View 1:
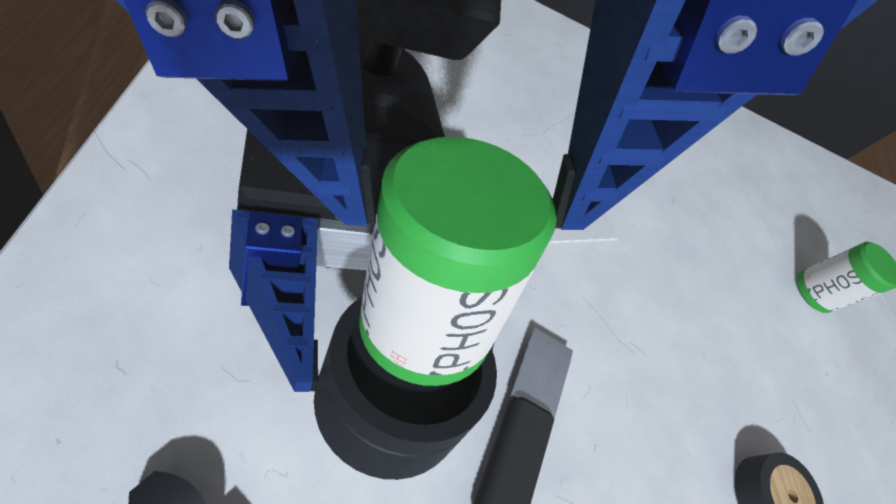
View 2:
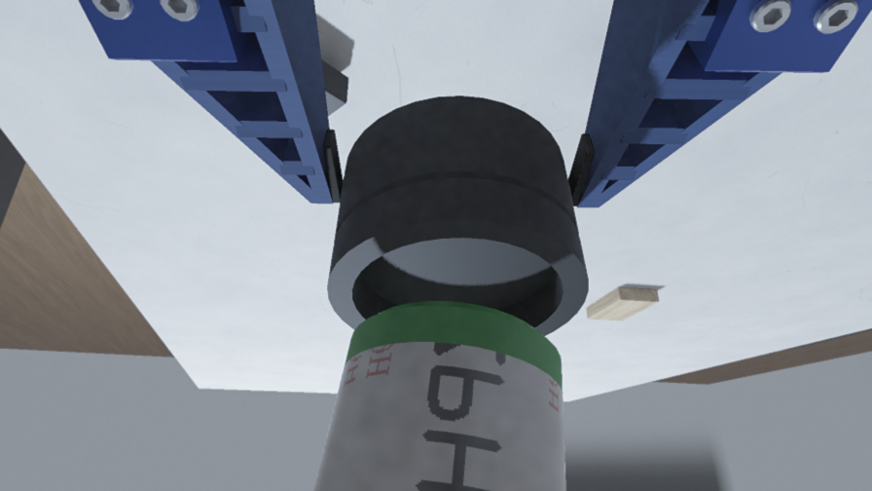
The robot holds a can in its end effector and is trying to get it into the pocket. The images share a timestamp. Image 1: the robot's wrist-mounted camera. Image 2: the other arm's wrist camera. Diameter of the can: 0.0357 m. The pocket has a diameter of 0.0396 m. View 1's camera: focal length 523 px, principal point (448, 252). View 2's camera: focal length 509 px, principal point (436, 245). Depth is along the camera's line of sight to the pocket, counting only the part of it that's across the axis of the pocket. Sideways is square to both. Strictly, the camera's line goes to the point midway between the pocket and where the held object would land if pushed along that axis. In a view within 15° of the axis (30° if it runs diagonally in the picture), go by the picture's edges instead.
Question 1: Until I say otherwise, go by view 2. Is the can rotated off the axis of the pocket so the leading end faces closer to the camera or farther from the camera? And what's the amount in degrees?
farther, 1°

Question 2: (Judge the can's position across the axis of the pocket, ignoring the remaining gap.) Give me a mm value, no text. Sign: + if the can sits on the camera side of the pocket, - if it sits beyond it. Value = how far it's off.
2.7

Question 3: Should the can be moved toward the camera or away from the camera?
away from the camera

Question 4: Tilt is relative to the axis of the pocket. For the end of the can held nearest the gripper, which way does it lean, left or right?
left

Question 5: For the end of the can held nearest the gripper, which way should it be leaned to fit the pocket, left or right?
right

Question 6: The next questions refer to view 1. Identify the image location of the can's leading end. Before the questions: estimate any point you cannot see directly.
(425, 327)

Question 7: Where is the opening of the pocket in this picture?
(417, 356)

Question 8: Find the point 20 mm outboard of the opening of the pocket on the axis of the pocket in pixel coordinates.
(439, 318)

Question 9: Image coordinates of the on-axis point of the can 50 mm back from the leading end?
(471, 194)

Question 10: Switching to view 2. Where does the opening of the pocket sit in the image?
(457, 300)

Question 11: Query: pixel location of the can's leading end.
(455, 348)

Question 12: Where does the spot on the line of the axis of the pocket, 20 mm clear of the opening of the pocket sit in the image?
(459, 405)

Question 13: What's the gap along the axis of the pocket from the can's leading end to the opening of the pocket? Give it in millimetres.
11.0 mm

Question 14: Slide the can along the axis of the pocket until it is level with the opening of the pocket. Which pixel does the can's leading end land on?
(454, 293)

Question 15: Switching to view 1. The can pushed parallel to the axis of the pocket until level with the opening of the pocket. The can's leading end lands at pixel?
(413, 347)

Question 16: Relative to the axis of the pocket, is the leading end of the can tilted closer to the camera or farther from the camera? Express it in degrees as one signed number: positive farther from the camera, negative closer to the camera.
+3

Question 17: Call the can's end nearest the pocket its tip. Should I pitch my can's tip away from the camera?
No.
